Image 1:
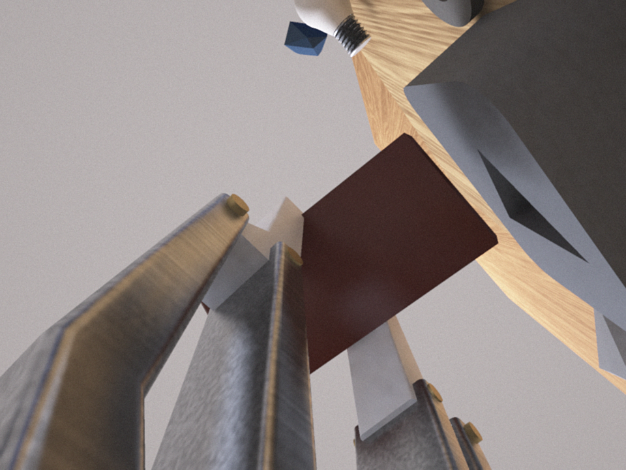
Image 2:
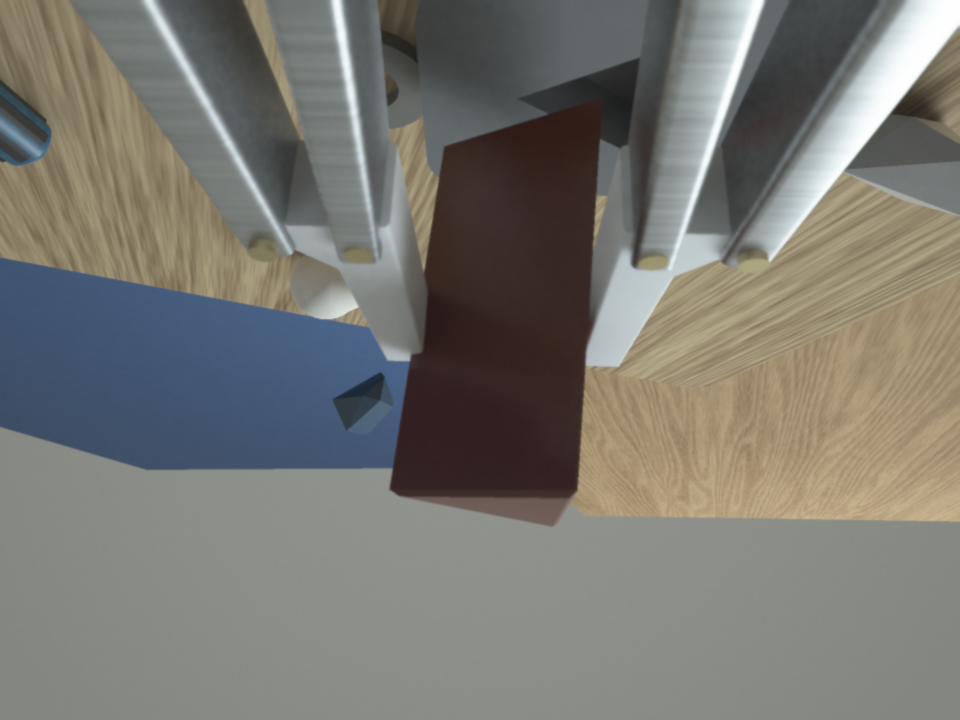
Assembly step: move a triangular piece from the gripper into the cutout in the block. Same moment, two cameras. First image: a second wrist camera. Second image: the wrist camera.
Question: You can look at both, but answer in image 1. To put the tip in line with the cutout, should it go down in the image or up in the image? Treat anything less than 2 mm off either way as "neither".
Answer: down

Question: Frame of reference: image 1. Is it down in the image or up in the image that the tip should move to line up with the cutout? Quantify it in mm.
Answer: down, 18.0 mm

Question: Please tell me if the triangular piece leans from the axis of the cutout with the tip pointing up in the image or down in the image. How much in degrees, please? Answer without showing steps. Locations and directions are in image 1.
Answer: down, 3 degrees

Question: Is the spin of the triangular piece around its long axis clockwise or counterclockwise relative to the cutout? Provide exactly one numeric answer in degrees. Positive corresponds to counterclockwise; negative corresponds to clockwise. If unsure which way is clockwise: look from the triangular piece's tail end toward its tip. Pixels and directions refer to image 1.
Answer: 2

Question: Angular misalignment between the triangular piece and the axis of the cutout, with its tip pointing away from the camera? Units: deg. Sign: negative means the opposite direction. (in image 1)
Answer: 1

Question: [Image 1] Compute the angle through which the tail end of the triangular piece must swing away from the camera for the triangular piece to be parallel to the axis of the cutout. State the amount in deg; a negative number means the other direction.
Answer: 1

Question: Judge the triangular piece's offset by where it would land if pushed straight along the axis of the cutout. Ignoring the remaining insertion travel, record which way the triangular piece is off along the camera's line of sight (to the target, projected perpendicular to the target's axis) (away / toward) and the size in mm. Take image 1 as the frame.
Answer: Toward, 5.7 mm

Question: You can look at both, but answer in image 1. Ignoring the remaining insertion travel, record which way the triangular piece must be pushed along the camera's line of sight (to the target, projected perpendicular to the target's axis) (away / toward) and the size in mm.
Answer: Away, 5.7 mm

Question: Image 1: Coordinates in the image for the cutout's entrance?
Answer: [522, 209]

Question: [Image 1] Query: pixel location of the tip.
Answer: [451, 191]

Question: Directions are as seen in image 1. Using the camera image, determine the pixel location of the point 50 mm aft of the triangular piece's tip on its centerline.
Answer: [329, 282]

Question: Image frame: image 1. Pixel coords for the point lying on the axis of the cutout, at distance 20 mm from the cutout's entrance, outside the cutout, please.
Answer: [470, 248]

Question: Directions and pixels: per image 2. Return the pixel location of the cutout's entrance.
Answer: [617, 104]

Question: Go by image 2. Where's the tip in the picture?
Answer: [541, 150]

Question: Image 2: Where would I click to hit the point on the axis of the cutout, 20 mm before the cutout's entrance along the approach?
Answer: [618, 170]

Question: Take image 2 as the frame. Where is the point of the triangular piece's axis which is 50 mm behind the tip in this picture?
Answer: [523, 331]

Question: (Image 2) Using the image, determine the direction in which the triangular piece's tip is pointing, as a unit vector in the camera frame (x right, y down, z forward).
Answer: [0.11, -0.93, 0.35]

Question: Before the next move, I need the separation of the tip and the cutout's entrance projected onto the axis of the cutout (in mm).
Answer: 13.0 mm

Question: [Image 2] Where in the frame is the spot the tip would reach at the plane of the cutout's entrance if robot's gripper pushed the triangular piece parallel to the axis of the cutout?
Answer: [543, 108]

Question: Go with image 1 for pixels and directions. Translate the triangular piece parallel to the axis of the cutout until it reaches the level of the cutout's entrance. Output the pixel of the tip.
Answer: [485, 164]

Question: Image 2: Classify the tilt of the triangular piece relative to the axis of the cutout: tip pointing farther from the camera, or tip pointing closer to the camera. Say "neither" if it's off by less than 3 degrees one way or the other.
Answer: neither

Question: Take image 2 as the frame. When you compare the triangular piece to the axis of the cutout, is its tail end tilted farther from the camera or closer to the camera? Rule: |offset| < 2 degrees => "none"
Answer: none

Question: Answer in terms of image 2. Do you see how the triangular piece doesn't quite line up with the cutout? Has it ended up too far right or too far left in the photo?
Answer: It's ended up too far left.

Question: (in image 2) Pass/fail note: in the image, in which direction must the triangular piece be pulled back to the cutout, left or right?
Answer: Right
